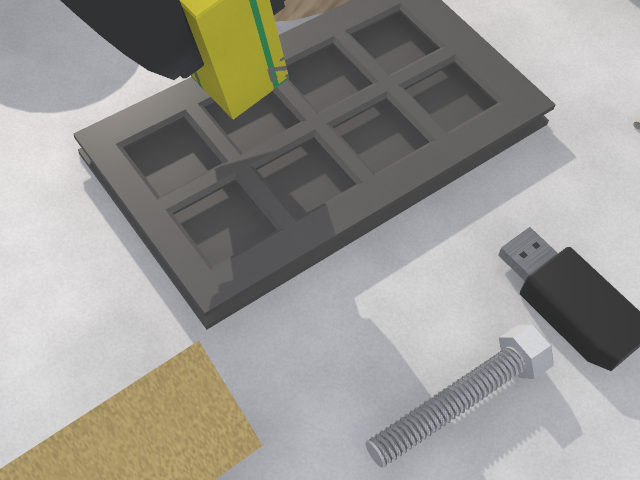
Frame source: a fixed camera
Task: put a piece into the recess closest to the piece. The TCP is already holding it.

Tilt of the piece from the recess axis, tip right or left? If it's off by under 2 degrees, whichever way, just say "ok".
right
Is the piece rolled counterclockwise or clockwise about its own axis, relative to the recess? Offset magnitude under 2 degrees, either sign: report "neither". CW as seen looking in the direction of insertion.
counterclockwise
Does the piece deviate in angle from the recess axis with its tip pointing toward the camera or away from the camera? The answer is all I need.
away
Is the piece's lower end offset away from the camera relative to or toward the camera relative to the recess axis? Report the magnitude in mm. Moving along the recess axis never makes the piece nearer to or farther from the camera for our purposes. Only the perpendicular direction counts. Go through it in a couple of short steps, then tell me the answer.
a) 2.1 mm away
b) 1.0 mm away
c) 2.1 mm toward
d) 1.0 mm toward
Tip at (240, 78), recess at (252, 112)
Gap along the axis ≈ 17.1 mm
Pushed straight in, it lands at (241, 117)
Its miss has a component of 5.4 px toward the camera
Scale that way ≈ 2.52 px/mm
Offset = 5.4 / 2.52 = 2.1 mm
Answer: c
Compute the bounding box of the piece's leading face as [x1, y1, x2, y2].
[194, 41, 287, 118]
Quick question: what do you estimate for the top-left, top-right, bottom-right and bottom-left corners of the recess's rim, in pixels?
(203, 104), (261, 75), (300, 119), (242, 150)
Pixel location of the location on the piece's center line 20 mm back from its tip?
(225, 33)
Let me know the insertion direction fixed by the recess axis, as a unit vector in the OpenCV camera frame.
[-0.05, 0.53, 0.85]
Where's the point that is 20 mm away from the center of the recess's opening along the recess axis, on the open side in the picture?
(251, 66)
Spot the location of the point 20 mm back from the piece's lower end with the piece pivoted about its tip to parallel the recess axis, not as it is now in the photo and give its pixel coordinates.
(238, 27)
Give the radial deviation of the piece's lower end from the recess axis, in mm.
3.8
